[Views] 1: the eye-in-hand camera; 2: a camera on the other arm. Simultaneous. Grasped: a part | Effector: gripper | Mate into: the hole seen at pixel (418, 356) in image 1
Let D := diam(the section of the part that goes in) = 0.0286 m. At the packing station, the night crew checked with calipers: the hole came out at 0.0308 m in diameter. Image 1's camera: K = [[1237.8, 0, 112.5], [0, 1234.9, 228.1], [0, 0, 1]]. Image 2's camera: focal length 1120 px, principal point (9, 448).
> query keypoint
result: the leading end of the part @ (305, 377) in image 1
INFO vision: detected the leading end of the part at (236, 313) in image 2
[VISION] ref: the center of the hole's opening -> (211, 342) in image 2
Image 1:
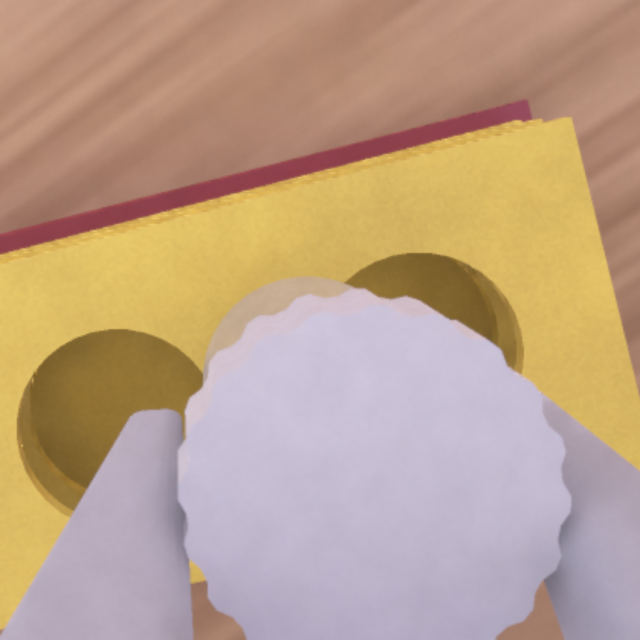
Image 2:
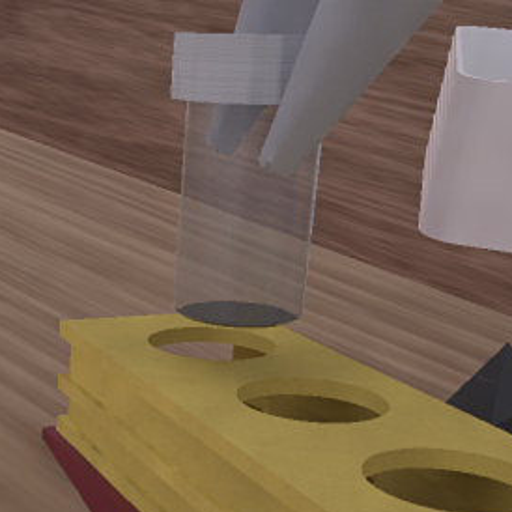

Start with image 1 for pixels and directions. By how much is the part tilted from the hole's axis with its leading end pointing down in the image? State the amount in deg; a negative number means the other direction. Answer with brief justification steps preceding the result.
Leading end at (305, 377)
50 mm back along its center line: (358, 472)
If it were straight, that would be at (358, 472)
The difference has a component of 0.0 px up in the image
At about 9.91 px/mm, that's 0.0 / 9.91 = 0.0 mm
Its tail end leans asin(0.0 / 50) = 0° that way
Answer: 0
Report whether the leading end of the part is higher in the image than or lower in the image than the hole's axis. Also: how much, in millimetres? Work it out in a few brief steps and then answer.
Leading end at (305, 377), hole at (418, 356)
Gap along the axis ≈ 11.4 mm
Pushed straight in, it lands at (297, 363)
Its miss has a component of 8.2 px down in the image
Scale that way ≈ 6.67 px/mm
Offset = 8.2 / 6.67 = 1.2 mm
Answer: Lower, 1.2 mm
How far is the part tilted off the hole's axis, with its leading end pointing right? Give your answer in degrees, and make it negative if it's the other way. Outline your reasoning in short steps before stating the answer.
Leading end at (305, 377)
50 mm back along its center line: (358, 472)
If it were straight, that would be at (358, 472)
The difference has a component of 0.0 px right
At about 10.18 px/mm, that's 0.0 / 10.18 = 0.0 mm
Its tail end leans asin(0.0 / 50) = 0° that way
Answer: 0
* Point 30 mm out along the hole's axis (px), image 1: (465, 397)
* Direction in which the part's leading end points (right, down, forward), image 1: [0.05, -0.07, 1.00]
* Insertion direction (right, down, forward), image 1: [0.05, -0.07, 1.00]
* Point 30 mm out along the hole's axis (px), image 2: (221, 218)
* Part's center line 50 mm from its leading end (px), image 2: (257, 80)
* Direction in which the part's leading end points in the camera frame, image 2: [-0.02, 0.94, 0.35]
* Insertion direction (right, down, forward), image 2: [-0.02, 0.94, 0.35]
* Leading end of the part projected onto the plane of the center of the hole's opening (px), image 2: (232, 362)
